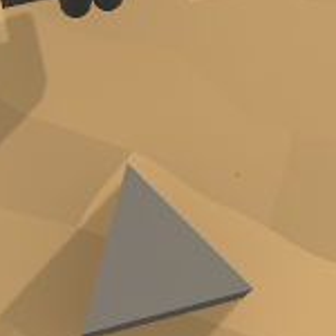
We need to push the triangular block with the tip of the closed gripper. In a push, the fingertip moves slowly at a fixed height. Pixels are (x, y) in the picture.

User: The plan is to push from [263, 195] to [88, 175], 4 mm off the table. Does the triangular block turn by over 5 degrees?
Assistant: Yes
